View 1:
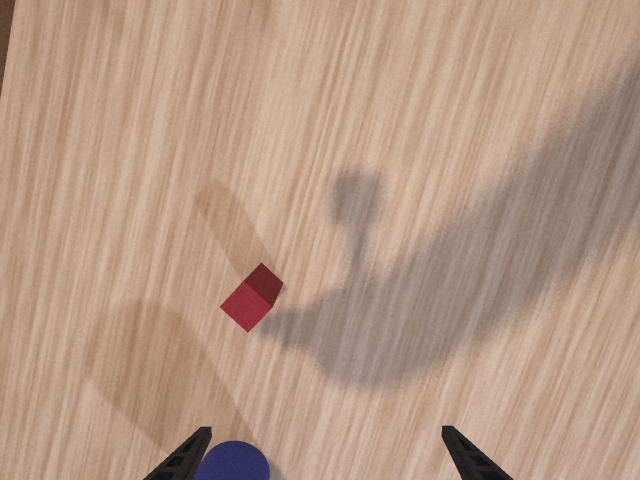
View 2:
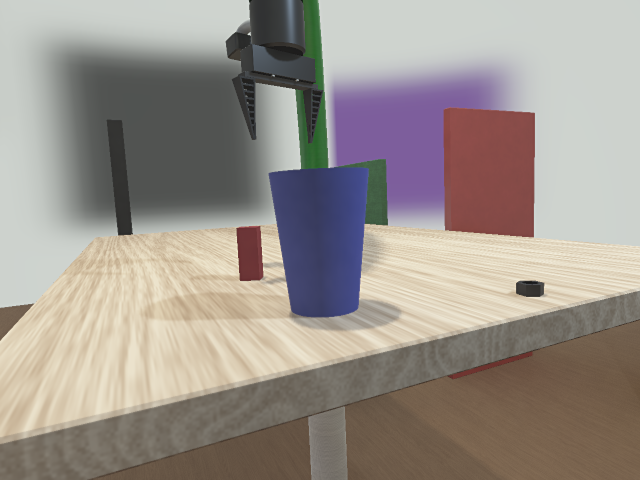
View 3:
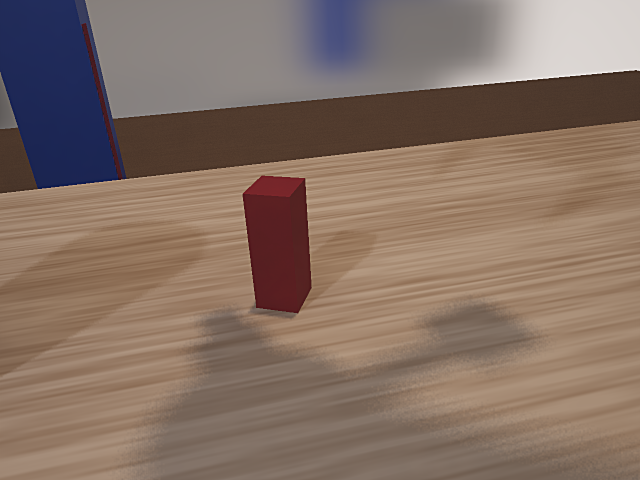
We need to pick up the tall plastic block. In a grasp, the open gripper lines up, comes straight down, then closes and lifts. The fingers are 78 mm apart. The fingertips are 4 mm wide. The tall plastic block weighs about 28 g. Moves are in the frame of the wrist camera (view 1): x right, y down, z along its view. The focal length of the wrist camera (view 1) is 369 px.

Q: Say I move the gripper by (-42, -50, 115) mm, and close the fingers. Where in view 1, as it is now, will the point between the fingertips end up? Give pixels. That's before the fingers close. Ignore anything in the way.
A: (258, 263)

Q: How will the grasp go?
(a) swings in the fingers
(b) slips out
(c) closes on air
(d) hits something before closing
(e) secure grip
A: c

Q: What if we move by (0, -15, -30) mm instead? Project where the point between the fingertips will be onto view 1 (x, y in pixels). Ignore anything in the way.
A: (328, 435)

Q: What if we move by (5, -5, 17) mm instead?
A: (337, 396)

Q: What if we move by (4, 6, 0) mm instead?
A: (338, 449)

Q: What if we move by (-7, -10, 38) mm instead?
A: (308, 364)

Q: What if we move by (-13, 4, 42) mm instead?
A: (295, 392)

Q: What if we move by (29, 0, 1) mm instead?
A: (411, 430)

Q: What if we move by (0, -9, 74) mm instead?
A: (323, 343)

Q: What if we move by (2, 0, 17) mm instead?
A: (330, 408)
